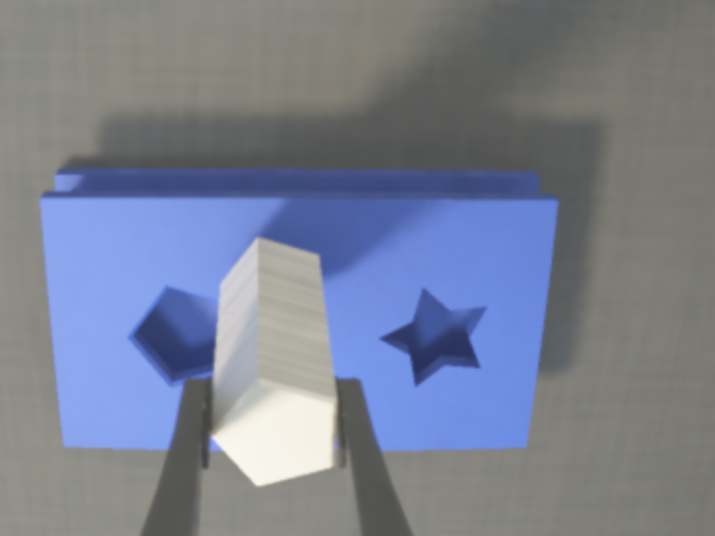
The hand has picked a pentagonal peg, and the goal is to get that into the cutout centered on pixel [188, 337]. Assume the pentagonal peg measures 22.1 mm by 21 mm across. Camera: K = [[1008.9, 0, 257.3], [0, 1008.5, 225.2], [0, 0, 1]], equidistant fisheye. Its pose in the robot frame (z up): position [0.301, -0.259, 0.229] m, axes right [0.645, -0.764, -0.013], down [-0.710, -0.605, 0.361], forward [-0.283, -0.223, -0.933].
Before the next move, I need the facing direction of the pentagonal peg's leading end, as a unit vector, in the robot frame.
[0.02, 0.03, -1.00]

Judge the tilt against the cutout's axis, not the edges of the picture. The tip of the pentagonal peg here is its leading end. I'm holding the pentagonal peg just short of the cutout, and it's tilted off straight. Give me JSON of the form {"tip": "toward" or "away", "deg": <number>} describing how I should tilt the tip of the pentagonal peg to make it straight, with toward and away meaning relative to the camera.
{"tip": "away", "deg": 2}

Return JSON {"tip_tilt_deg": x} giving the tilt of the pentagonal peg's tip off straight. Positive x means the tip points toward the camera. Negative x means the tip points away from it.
{"tip_tilt_deg": 2}

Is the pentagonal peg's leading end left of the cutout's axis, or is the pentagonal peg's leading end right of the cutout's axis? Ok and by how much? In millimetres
Right, 18.2 mm

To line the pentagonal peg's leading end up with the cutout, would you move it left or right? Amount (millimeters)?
Left, 18.2 mm

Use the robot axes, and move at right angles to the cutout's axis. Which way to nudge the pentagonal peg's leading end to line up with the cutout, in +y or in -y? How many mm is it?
+y, 3.5 mm

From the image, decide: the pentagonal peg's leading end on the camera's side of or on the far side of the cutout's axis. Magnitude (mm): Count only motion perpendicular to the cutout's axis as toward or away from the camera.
Camera's side, 19.9 mm

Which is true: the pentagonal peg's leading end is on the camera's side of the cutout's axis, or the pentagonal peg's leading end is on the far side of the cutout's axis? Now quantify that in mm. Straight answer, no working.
Camera's side, 19.9 mm

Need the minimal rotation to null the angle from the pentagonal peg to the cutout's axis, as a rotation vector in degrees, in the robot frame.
[-2, 1, 0]

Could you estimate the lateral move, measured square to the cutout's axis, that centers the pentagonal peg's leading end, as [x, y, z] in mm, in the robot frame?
[-26.7, 3.5, 0.0]

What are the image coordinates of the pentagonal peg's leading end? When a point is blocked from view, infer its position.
(274, 282)

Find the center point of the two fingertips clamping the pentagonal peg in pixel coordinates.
(272, 386)

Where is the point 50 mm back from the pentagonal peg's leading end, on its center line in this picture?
(278, 410)

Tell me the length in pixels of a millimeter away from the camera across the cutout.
3.8

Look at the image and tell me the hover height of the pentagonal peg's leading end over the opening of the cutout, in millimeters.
8.4 mm

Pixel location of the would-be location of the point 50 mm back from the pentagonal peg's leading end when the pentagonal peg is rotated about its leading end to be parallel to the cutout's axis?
(274, 401)

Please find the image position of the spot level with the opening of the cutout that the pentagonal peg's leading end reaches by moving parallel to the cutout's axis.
(274, 266)
